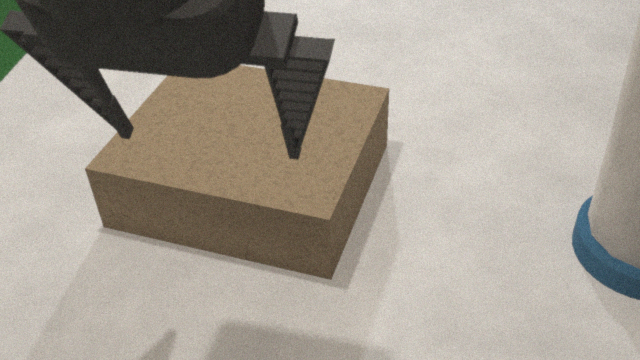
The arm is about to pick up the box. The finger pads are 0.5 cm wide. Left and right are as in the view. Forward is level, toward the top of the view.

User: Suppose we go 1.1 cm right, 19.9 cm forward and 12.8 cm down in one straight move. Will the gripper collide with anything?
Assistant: Yes
